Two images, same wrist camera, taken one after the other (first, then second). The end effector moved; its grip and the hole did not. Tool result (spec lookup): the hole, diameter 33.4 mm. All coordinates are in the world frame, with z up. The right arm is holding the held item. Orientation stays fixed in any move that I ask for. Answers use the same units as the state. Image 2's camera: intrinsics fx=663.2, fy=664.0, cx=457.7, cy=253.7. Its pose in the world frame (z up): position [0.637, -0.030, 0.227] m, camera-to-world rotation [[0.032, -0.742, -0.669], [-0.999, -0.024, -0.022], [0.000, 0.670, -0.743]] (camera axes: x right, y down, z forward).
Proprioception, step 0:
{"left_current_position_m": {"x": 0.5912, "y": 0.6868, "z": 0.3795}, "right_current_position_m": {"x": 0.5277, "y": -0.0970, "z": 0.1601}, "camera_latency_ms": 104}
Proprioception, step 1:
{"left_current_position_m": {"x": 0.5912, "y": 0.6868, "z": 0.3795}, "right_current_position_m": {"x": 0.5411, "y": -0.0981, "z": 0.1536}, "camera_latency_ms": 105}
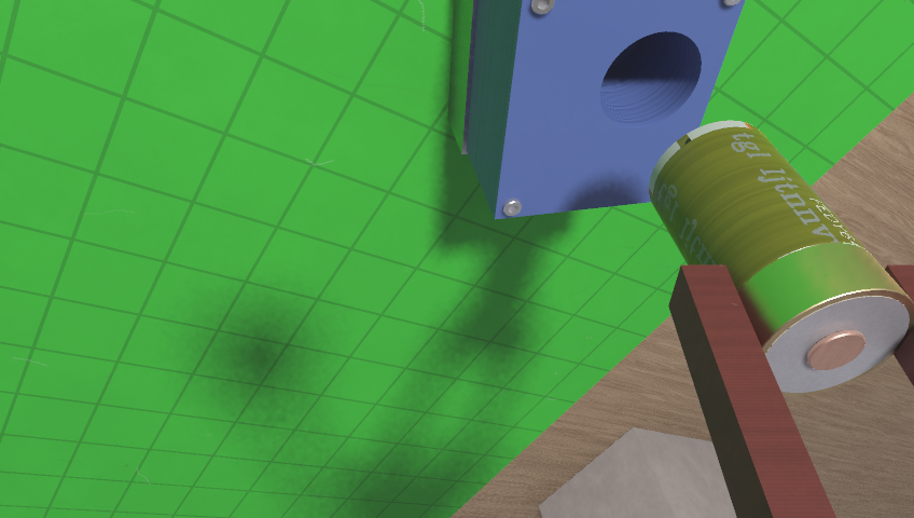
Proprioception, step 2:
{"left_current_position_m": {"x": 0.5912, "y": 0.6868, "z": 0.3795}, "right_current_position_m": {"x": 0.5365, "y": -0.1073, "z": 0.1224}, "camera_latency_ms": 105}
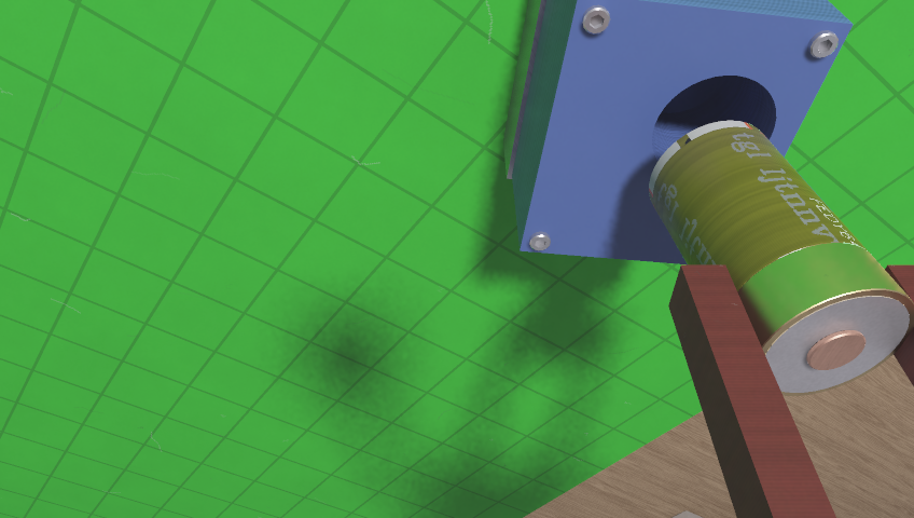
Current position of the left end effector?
{"x": 0.5912, "y": 0.6868, "z": 0.3795}

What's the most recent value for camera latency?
105 ms

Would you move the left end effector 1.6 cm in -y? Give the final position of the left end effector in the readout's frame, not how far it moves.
{"x": 0.5912, "y": 0.6708, "z": 0.3795}
